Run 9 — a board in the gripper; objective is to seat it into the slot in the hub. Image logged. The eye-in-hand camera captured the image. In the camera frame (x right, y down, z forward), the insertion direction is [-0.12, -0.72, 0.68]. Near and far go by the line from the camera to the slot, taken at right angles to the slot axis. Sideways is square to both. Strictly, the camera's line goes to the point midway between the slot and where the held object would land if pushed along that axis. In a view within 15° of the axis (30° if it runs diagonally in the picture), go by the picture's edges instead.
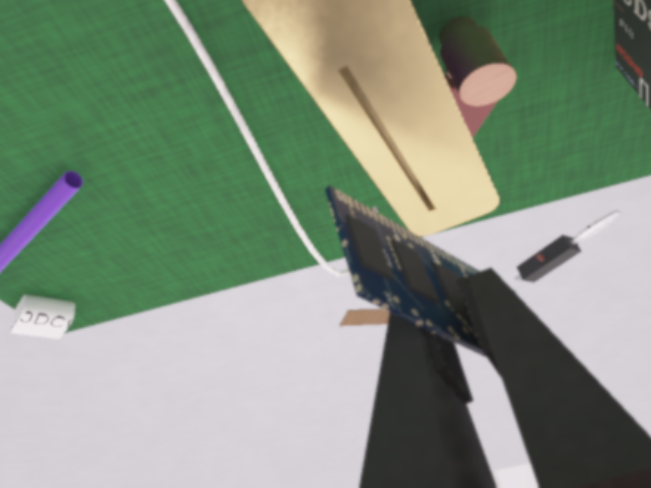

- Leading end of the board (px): [428, 244]
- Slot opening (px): [394, 150]
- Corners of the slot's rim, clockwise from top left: [338, 71], [348, 67], [435, 208], [428, 210]
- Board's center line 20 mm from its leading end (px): [458, 305]
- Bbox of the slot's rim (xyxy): [338, 67, 435, 210]
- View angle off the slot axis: 52°
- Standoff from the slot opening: 2.43 cm
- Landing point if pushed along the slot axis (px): [402, 172]
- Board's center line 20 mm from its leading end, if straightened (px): [454, 317]

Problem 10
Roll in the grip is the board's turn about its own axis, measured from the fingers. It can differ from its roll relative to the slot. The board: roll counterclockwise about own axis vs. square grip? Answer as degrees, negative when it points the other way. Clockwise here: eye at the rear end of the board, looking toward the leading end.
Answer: 21

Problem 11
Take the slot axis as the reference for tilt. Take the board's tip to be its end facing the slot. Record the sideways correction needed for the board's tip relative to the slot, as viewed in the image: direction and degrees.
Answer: Right, 5°

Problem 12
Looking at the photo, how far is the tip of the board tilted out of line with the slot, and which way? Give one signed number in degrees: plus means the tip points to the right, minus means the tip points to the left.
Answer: -5°

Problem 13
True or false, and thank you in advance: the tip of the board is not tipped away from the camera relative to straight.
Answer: False

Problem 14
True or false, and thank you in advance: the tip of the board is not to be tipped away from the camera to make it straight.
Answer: True

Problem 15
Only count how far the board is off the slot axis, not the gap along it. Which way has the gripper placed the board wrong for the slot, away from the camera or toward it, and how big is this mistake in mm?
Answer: Away from the camera, 10.8 mm.

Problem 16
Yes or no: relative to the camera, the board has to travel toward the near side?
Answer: Yes

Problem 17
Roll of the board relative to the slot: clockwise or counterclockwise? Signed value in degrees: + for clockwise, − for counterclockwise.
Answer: -22

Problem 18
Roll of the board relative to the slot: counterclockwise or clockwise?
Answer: Counterclockwise
